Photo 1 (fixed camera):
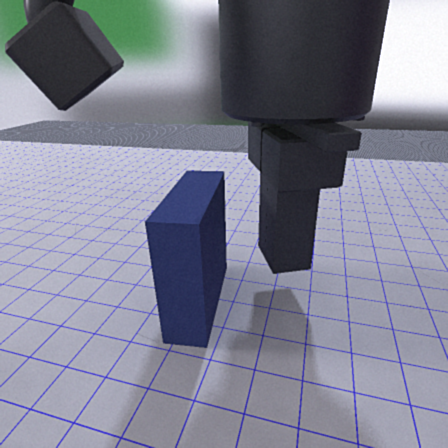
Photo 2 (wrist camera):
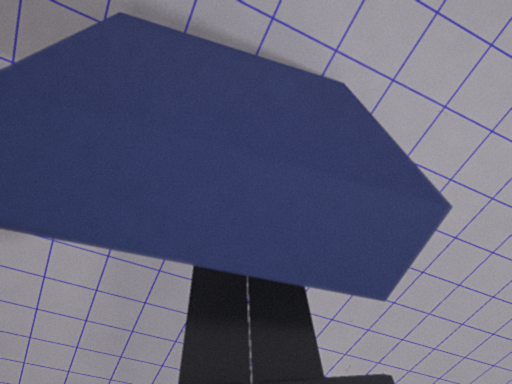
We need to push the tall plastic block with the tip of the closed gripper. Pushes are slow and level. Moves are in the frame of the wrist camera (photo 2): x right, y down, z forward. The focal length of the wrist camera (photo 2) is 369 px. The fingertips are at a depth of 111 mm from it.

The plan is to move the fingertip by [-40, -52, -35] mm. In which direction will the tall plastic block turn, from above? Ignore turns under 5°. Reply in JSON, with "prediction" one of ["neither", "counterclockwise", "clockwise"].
{"prediction": "clockwise"}

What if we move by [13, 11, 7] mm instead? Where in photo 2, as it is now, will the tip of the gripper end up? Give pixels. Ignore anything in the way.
[288, 285]

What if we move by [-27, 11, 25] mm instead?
[173, 271]

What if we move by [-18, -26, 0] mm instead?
[184, 167]
